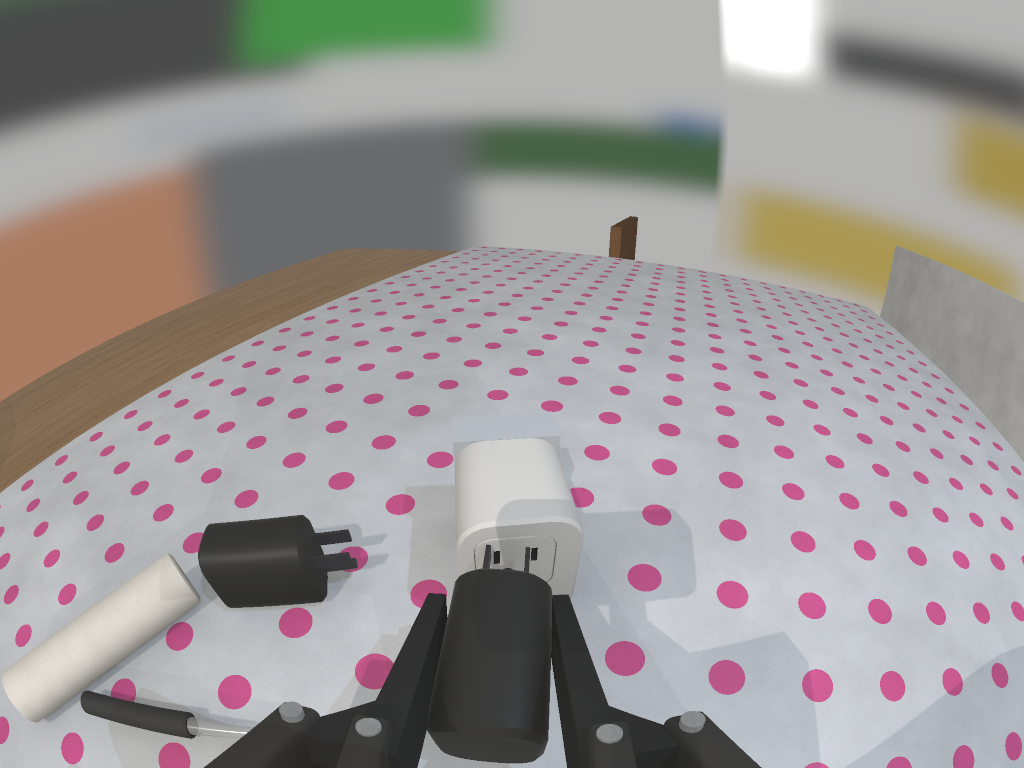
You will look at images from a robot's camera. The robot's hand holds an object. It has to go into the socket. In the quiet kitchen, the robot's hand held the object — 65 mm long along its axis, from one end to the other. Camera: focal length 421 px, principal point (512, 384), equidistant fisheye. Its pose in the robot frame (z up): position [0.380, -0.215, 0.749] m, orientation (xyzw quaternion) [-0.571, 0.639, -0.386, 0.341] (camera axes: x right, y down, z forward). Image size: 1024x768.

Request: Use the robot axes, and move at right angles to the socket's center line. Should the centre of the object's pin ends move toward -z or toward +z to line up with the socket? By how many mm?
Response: -z, 4.6 mm
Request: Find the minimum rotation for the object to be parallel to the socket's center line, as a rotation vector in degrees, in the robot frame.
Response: [0, 0, 11]
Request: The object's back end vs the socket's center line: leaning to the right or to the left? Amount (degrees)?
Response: left, 11°
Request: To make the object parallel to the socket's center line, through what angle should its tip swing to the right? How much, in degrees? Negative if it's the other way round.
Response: -11
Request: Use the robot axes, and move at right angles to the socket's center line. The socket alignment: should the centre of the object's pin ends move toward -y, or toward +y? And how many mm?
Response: -y, 2.6 mm
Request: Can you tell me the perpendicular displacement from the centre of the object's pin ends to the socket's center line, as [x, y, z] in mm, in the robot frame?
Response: [0.0, -2.6, -4.6]
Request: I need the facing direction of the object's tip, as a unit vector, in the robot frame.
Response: [0.98, -0.19, 0.00]
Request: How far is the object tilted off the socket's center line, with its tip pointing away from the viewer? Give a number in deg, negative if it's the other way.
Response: 1
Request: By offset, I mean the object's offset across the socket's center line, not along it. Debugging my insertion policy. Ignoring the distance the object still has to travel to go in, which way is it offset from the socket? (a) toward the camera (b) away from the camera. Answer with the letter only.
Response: a
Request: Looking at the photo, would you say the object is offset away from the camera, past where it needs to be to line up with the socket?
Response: No
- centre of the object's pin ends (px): (508, 560)
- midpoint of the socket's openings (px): (515, 565)
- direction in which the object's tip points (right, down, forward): [0.08, -0.47, 0.88]
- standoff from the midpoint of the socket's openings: 1.4 mm
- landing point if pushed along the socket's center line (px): (507, 557)
